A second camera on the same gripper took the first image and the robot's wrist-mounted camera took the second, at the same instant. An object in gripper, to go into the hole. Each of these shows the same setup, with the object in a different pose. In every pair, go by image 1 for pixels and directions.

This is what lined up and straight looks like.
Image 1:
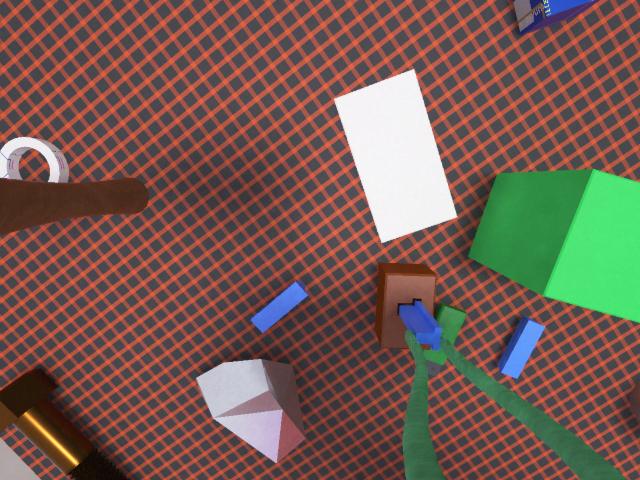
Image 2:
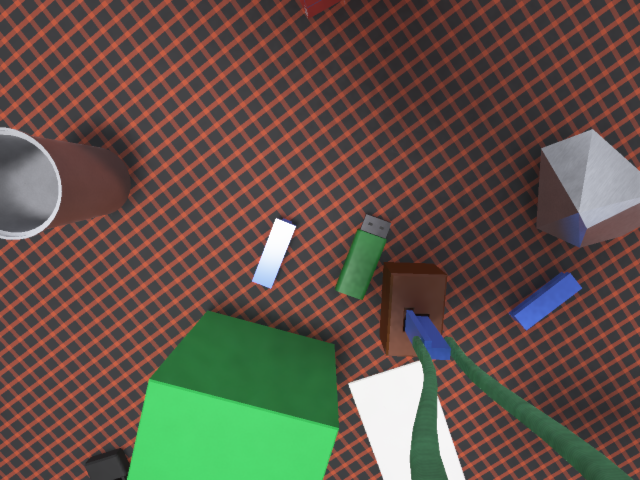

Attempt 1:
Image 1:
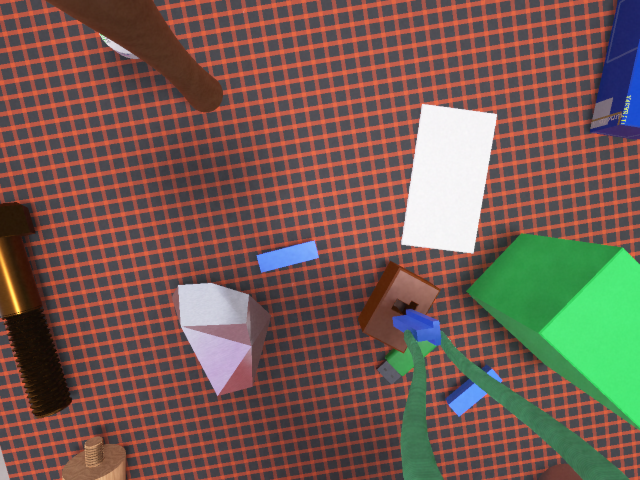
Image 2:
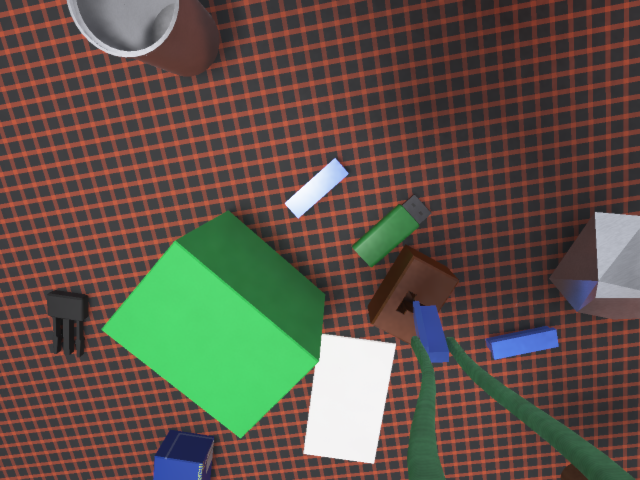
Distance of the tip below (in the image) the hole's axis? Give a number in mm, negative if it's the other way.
+2.7

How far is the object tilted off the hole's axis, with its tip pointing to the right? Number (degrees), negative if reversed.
-5

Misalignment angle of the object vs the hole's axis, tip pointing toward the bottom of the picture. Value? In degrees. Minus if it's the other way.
+8
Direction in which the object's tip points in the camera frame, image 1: [-0.10, 0.04, 0.99]

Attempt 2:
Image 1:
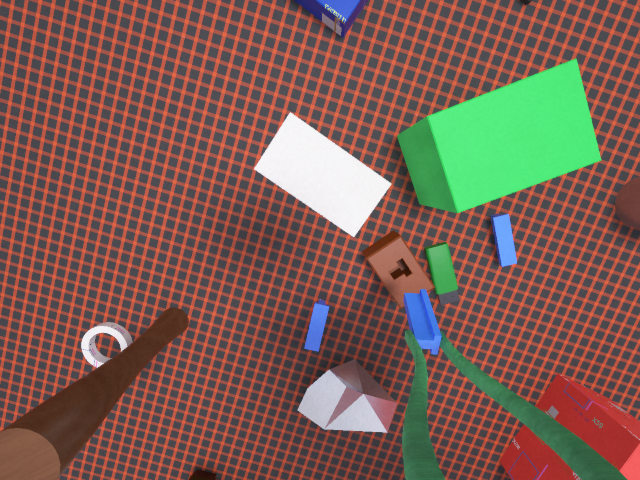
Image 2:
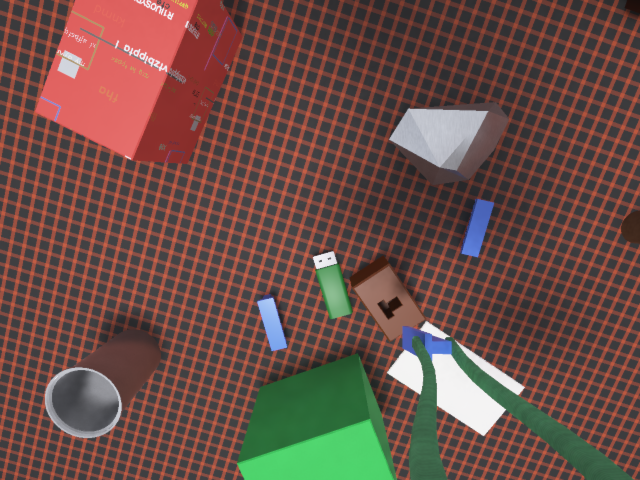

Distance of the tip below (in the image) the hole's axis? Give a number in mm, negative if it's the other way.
+1.6

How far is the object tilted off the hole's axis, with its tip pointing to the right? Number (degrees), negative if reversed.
+3

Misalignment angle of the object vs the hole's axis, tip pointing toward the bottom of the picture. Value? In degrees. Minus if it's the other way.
-17
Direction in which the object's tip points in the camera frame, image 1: [0.07, -0.45, 0.89]
